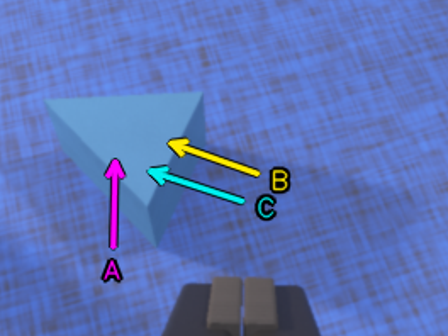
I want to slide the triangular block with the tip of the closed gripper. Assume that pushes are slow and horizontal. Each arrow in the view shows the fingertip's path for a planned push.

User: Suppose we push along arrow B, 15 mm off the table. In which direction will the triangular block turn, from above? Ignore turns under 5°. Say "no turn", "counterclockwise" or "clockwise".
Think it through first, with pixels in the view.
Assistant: The push goes from (257, 173) to (171, 143).
In the view, it goes mostly left.
The center of mass is at (136, 156). Projected to the push's height, it's at (138, 164).
The push's line passes above the center of mass.
Pushing left, above the center of mass, turns it counterclockwise.
Answer: counterclockwise
